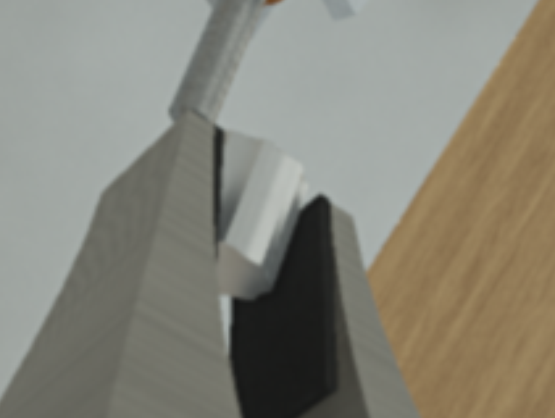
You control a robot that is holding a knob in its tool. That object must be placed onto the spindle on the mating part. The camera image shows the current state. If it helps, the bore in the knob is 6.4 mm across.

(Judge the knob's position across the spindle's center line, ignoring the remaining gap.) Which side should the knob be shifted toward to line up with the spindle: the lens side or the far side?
the lens side
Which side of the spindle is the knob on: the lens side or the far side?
the far side
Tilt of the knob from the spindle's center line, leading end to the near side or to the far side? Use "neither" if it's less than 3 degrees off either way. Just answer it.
far side
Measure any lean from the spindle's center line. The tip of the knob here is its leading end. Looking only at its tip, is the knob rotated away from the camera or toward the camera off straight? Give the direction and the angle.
Away from the camera, 5°
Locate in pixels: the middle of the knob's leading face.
(250, 165)
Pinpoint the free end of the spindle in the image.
(186, 128)
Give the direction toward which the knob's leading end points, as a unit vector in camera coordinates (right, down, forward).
[0.31, -0.79, 0.52]
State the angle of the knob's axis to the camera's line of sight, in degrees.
61 degrees
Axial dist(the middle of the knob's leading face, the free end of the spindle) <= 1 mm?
yes
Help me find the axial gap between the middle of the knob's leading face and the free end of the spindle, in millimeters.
0.8 mm
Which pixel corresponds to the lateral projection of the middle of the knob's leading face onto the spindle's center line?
(184, 133)
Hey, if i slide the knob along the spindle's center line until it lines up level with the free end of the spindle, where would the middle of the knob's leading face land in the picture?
(252, 159)
